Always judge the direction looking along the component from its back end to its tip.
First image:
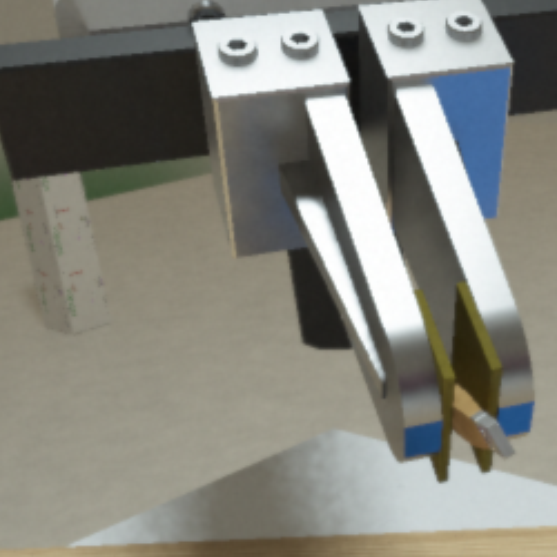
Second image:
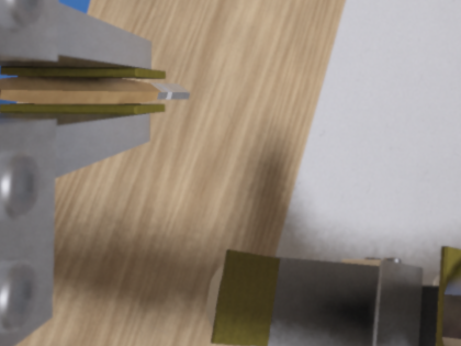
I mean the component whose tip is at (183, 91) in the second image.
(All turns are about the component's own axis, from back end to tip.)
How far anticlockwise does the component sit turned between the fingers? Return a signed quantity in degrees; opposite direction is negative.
-22
